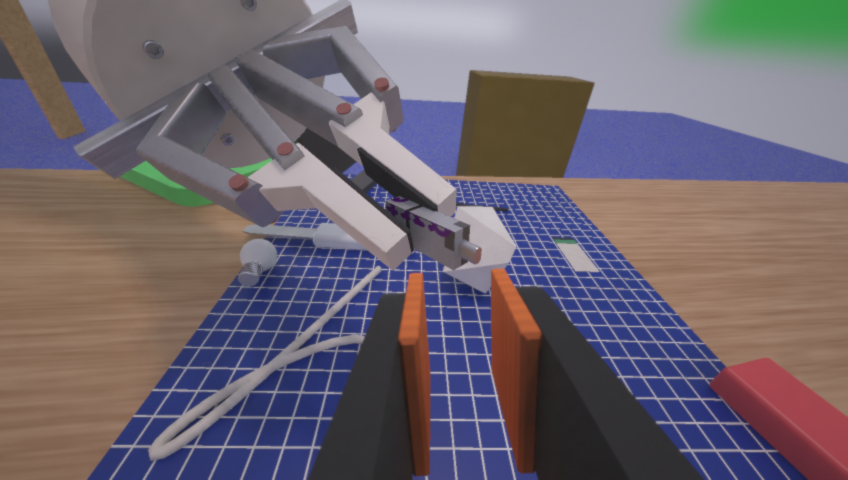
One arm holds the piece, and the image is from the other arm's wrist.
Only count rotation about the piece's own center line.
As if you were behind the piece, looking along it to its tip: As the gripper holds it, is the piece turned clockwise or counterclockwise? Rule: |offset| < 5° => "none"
Counterclockwise

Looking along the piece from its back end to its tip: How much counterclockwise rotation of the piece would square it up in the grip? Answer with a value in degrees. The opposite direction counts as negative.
-25.2

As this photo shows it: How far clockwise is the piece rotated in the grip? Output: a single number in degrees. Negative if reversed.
+25.2

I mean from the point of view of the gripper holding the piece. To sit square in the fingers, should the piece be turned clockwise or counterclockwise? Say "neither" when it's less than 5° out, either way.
Clockwise
